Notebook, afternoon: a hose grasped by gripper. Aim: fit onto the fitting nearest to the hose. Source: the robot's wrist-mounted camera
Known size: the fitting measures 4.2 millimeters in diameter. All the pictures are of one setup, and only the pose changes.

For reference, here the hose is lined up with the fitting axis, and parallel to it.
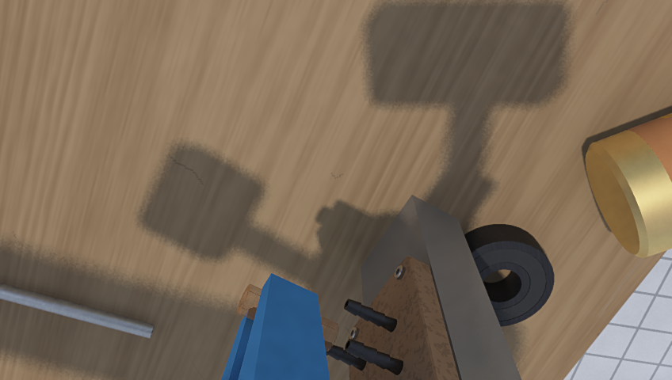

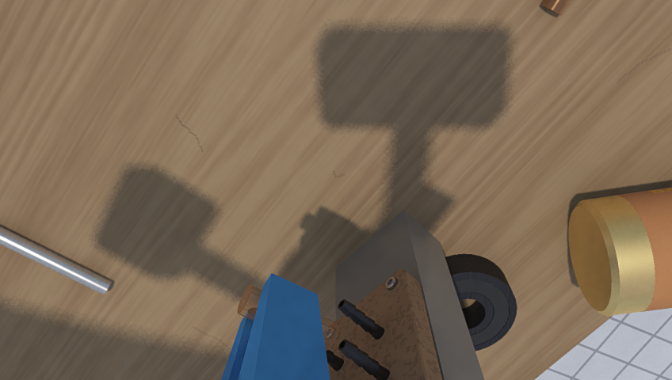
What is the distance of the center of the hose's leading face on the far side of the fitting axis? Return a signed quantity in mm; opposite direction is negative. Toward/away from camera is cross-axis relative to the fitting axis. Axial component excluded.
0
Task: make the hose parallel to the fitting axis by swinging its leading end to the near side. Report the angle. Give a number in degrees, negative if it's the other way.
-4
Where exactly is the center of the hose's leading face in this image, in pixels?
(331, 336)
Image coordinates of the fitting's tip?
(342, 344)
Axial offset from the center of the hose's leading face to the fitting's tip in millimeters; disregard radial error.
4 mm

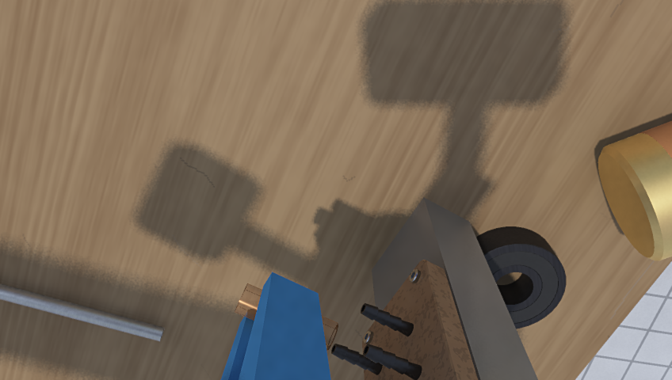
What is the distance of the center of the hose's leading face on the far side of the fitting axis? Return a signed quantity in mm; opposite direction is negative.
-1
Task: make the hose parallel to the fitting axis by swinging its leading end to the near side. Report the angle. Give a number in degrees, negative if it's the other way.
-10
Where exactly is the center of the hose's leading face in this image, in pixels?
(332, 337)
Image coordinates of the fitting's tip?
(366, 349)
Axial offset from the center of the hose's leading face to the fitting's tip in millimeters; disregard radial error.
10 mm

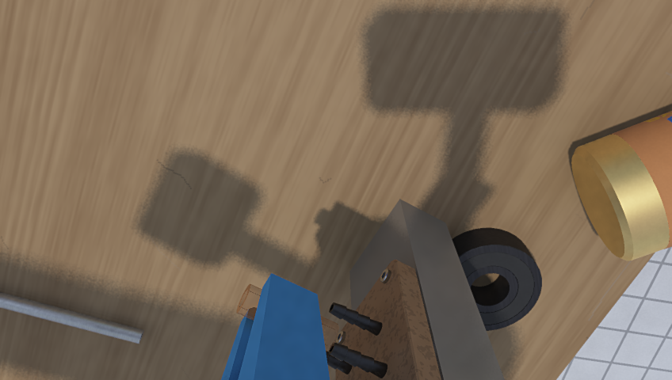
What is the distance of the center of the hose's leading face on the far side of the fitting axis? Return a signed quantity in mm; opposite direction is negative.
-2
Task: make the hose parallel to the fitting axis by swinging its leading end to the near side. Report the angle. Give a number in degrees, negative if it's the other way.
0
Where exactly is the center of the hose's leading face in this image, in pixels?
(331, 337)
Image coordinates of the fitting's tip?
(331, 348)
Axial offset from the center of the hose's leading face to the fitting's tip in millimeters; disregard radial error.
2 mm

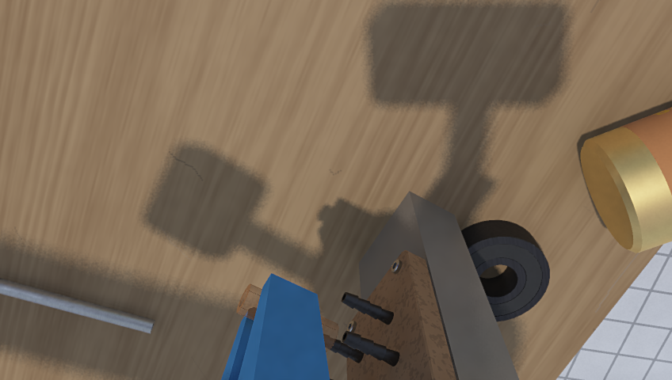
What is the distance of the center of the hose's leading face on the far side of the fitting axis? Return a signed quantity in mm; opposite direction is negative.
-3
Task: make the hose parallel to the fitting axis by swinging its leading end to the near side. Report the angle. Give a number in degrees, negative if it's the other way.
0
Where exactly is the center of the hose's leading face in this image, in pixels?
(331, 337)
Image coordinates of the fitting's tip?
(344, 336)
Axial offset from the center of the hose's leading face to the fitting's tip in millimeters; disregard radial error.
4 mm

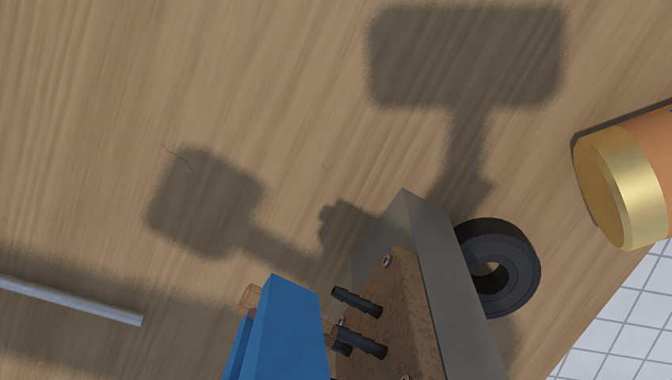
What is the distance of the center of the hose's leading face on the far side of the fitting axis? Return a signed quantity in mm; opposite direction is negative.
-2
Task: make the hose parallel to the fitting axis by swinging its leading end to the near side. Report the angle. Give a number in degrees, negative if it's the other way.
3
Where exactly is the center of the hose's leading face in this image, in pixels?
(330, 339)
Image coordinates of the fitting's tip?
(333, 329)
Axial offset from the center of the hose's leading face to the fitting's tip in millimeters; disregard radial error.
0 mm

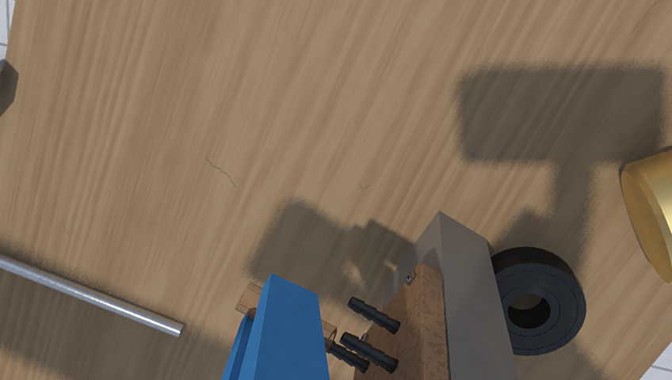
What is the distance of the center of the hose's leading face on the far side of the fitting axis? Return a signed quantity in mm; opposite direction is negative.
-2
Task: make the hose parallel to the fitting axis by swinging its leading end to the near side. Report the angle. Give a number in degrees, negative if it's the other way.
1
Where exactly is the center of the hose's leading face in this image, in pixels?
(330, 341)
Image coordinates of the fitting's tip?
(342, 337)
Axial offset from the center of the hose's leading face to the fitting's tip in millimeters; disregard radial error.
3 mm

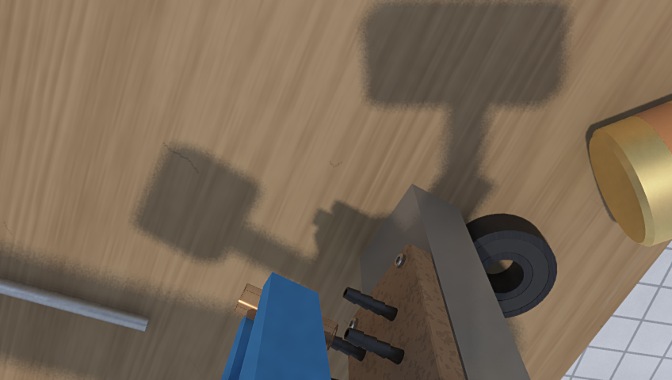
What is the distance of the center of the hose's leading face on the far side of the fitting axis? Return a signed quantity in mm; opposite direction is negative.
2
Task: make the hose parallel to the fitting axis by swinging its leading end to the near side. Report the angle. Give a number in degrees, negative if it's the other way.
-11
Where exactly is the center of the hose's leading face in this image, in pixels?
(332, 337)
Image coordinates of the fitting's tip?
(346, 333)
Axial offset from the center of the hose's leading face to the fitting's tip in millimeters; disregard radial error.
2 mm
